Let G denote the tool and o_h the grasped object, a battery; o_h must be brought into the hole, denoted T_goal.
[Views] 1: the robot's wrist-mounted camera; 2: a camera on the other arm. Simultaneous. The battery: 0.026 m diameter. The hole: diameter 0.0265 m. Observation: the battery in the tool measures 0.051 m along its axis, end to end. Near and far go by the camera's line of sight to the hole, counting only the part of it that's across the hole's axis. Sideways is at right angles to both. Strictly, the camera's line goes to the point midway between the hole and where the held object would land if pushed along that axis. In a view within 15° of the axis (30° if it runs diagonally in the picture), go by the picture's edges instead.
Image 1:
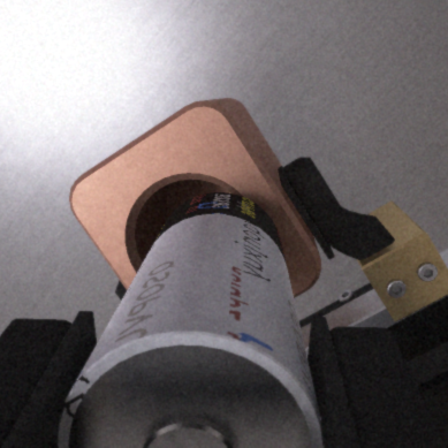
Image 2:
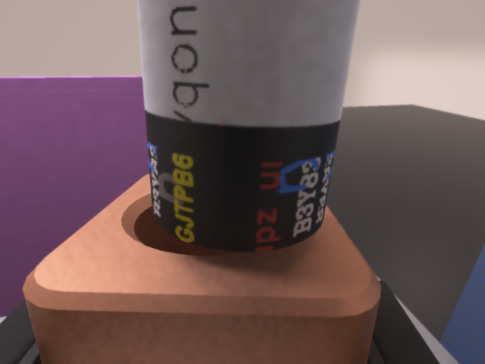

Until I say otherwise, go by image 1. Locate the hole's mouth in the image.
(192, 240)

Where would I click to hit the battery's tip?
(220, 251)

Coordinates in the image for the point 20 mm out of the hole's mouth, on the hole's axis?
(172, 280)

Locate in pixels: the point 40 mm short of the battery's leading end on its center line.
(200, 382)

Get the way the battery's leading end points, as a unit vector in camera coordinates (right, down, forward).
[0.01, -0.21, 0.98]

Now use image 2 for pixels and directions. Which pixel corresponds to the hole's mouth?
(213, 208)

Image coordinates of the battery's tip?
(238, 205)

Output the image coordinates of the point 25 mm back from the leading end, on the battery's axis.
(247, 26)

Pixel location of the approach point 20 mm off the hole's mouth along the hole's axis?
(211, 88)

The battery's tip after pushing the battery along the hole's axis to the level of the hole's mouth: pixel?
(238, 220)

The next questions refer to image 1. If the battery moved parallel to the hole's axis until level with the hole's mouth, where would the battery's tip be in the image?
(221, 247)

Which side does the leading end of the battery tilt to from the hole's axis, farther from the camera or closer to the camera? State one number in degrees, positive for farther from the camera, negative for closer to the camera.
0

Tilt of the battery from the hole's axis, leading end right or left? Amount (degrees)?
Left, 3°

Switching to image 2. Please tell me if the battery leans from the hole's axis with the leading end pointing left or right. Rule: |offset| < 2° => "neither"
neither
